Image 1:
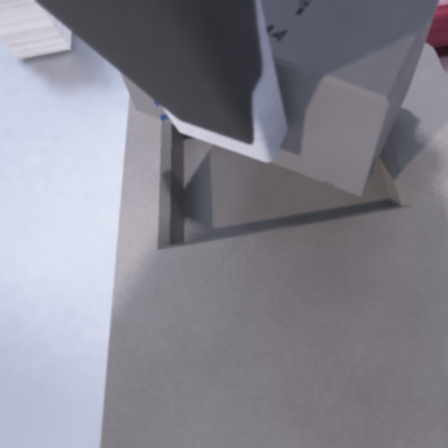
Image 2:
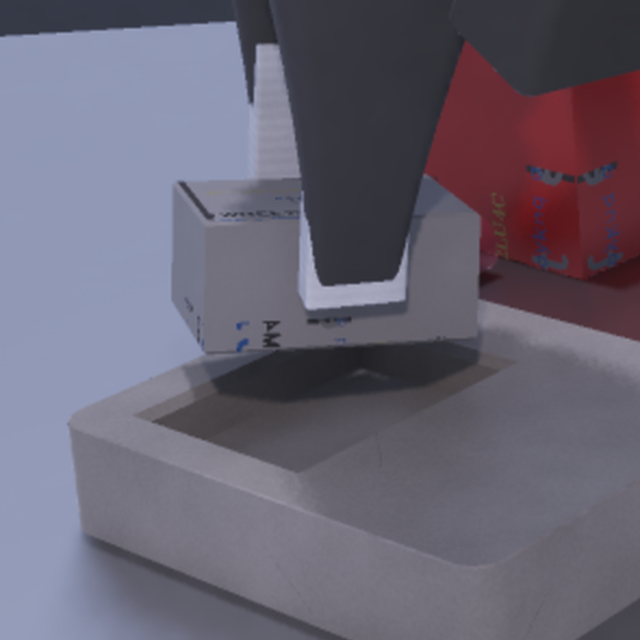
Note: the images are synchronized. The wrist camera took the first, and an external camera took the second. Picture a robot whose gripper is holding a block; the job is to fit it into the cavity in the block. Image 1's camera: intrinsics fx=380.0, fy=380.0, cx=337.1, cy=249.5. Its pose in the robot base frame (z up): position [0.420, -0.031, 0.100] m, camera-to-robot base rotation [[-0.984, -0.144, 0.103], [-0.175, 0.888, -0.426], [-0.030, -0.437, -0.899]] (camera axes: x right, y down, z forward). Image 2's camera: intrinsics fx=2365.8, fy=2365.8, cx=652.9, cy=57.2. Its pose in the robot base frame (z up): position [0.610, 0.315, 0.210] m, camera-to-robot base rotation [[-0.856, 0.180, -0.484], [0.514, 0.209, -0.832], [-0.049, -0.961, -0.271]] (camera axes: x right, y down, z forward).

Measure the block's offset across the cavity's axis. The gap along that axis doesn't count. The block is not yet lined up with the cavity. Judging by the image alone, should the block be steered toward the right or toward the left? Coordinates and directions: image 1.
Toward the left

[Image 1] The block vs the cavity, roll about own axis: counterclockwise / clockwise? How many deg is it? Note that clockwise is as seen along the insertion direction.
clockwise, 31°

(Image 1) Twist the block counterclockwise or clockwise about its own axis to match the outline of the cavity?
counterclockwise

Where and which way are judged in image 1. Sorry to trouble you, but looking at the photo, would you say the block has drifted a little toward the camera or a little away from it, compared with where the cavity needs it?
away

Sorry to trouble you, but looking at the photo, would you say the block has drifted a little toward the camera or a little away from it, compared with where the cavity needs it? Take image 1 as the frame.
away

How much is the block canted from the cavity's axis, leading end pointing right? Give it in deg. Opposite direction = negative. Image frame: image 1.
-9

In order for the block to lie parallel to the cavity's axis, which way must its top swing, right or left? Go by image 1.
left
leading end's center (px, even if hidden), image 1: [284, 99]
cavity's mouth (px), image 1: [276, 151]
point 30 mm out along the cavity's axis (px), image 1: [248, 45]
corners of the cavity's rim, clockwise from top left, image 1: [168, 108], [364, 78], [402, 200], [166, 241]
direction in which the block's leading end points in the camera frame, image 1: [-0.12, 0.47, 0.87]
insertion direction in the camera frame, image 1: [0.03, 0.44, 0.90]
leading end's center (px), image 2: [321, 322]
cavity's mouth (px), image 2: [328, 388]
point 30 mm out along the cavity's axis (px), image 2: [315, 245]
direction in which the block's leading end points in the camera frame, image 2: [-0.04, 0.99, 0.14]
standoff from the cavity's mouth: 11.2 mm
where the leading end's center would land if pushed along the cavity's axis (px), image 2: [326, 374]
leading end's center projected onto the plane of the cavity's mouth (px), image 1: [291, 132]
